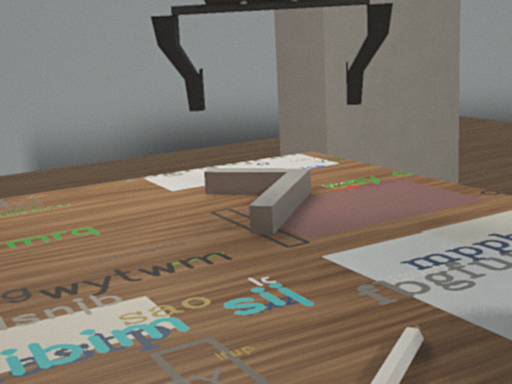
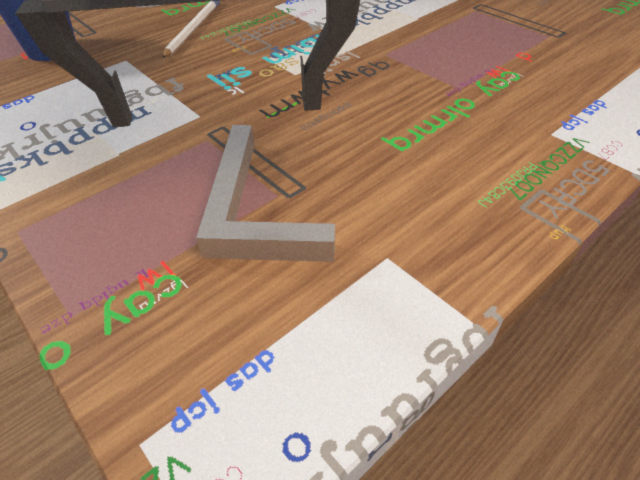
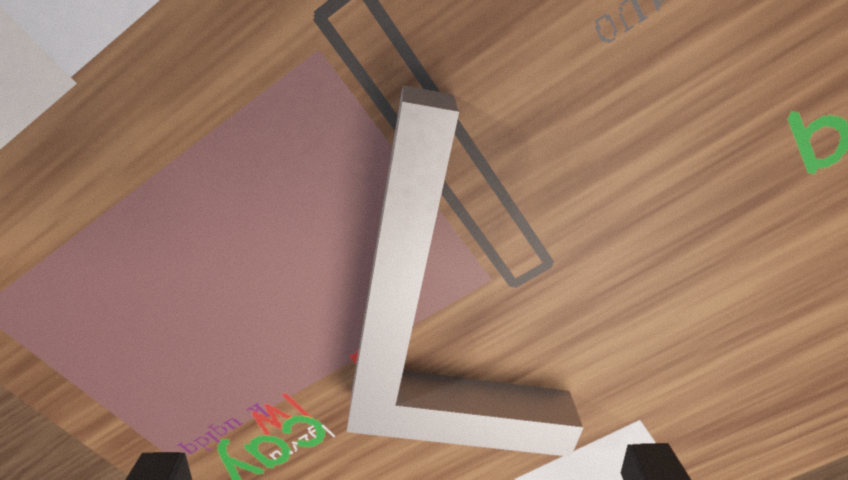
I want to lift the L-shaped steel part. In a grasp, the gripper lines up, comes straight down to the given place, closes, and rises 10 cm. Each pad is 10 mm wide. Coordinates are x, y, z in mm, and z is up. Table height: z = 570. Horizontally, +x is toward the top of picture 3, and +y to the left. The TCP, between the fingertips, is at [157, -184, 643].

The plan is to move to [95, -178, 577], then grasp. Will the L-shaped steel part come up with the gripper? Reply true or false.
false

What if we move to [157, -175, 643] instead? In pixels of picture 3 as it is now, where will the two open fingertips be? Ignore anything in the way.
[149, 467] and [584, 459]

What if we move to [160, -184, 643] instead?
[187, 459] and [624, 451]

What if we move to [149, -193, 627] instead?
[248, 438] and [628, 431]
